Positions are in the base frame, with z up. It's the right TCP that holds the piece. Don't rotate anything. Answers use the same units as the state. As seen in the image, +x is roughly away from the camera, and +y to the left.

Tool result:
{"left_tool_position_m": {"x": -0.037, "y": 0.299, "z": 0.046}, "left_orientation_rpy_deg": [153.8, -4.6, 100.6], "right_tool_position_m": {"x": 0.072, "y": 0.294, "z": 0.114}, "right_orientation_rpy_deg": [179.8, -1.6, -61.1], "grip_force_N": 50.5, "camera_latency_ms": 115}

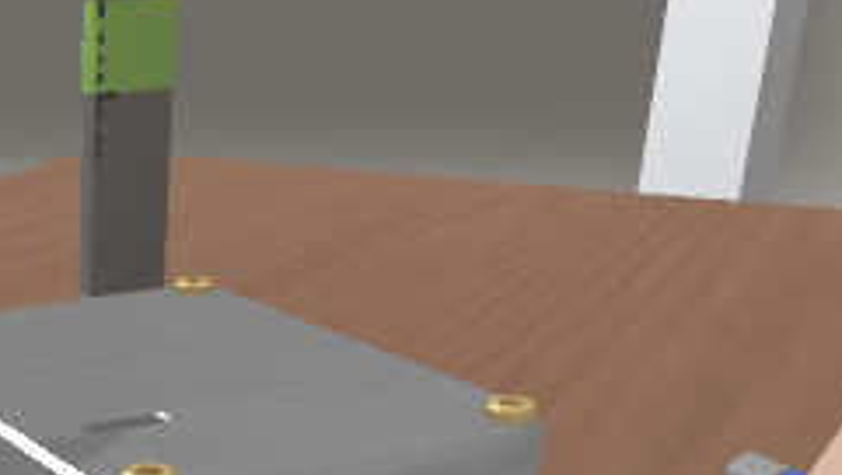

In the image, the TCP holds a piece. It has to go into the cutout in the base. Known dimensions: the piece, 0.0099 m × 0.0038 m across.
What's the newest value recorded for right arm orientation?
[179.8, -1.6, -61.1]
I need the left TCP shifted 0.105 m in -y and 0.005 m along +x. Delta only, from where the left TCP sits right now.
{"x": 0.005, "y": -0.105, "z": 0.000}
